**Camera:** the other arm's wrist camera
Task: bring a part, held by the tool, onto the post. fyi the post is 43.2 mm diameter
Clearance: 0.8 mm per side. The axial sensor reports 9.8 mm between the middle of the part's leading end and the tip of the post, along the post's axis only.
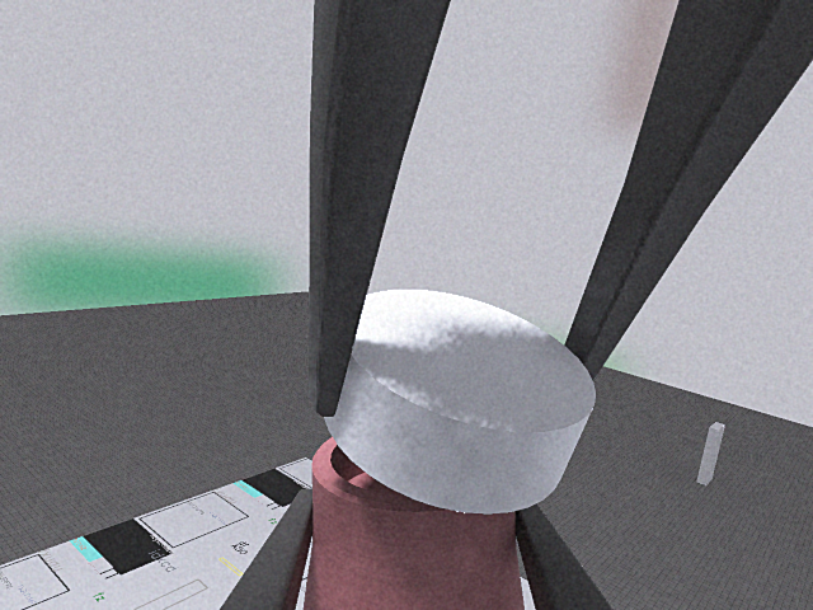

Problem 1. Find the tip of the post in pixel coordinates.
(414, 454)

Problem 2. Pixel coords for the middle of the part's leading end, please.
(443, 422)

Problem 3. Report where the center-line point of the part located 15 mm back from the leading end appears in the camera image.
(464, 359)

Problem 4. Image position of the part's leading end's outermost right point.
(560, 449)

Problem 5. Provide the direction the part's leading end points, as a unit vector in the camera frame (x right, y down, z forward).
[-0.24, 0.88, 0.41]

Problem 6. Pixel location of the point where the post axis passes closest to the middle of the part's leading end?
(414, 411)

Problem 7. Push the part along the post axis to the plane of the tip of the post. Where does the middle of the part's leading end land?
(443, 467)

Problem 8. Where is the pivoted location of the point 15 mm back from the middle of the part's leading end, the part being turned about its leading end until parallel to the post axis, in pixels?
(444, 349)

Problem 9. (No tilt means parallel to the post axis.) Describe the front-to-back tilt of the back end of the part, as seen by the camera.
Leaning toward the camera

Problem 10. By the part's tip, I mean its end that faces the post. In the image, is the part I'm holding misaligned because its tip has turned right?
No

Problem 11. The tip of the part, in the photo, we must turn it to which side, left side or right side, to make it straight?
right

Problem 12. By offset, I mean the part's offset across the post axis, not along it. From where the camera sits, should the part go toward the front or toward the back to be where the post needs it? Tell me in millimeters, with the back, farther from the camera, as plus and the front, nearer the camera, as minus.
+6.0 mm
